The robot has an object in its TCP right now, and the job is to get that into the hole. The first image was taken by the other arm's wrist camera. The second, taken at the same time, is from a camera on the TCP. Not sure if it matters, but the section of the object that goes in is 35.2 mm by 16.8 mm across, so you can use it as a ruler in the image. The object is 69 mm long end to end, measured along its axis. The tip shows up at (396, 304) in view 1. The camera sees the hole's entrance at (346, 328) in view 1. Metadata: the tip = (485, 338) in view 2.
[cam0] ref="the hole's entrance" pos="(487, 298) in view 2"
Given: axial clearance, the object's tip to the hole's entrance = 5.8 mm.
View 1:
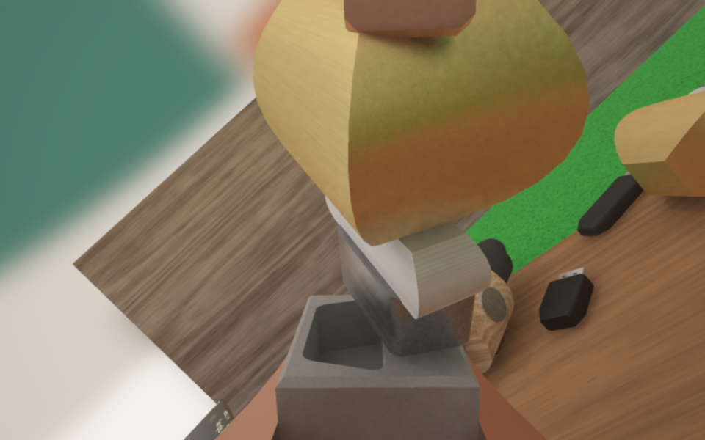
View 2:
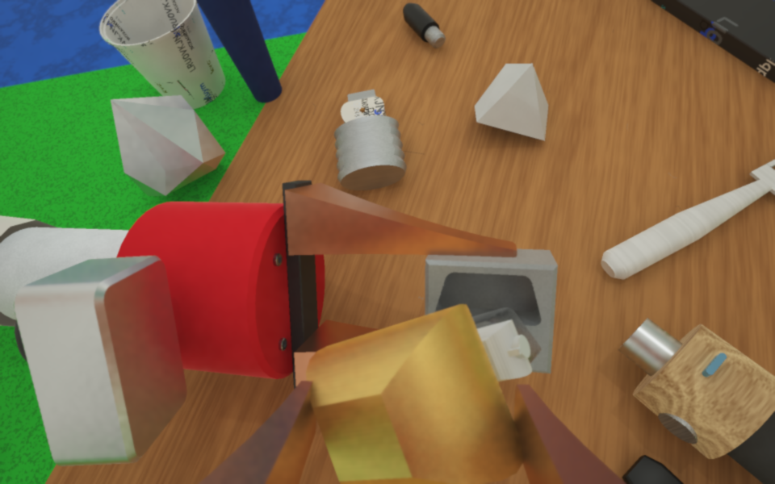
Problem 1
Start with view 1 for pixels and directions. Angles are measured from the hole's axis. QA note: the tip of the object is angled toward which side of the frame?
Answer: Right

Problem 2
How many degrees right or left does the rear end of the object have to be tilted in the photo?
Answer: 2° right.

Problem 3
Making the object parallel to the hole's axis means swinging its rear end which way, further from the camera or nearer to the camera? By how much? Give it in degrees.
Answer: 22° further

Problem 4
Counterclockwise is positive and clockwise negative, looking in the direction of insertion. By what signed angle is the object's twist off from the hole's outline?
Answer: +26°

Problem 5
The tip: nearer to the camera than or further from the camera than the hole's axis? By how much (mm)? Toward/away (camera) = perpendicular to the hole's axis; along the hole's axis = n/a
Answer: 0.2 mm nearer
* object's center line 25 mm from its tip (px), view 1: (394, 216)
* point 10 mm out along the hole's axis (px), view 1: (344, 288)
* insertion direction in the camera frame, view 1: [0.03, 0.98, 0.21]
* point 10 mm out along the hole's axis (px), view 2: (486, 308)
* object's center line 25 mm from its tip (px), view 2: (451, 365)
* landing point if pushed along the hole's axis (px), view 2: (485, 331)
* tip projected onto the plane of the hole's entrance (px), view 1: (396, 327)
